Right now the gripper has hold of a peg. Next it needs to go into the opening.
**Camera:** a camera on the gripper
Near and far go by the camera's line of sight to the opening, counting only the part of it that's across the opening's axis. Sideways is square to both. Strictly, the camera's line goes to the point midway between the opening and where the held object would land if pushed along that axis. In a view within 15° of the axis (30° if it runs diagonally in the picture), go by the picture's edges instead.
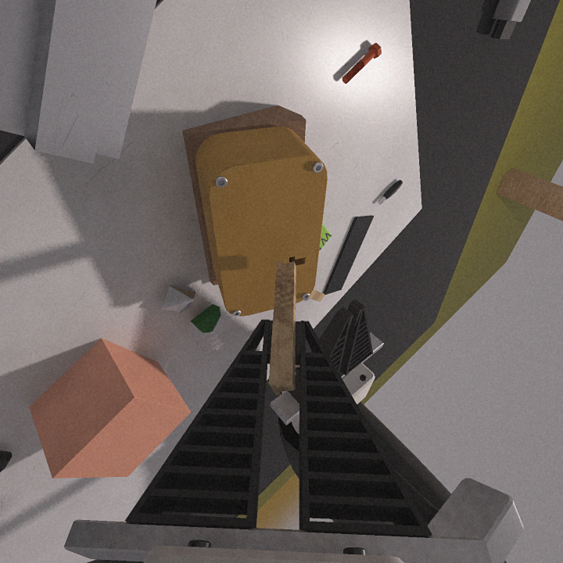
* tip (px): [287, 265]
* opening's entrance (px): [297, 262]
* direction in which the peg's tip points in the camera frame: [0.04, -0.71, 0.71]
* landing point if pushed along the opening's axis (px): [283, 257]
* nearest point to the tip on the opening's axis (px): [301, 269]
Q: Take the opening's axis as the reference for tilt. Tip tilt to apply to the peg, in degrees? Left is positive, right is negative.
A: +20°
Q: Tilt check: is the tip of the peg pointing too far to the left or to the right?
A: right
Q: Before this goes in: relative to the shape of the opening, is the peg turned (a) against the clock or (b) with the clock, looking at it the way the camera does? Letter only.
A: a
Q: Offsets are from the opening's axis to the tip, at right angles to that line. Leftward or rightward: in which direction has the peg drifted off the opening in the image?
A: Leftward
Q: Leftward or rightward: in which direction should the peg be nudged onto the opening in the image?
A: Rightward
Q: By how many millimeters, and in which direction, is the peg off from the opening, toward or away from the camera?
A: 7 mm toward the camera
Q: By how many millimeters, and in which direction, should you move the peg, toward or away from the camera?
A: 7 mm away from the camera
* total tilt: 21 degrees
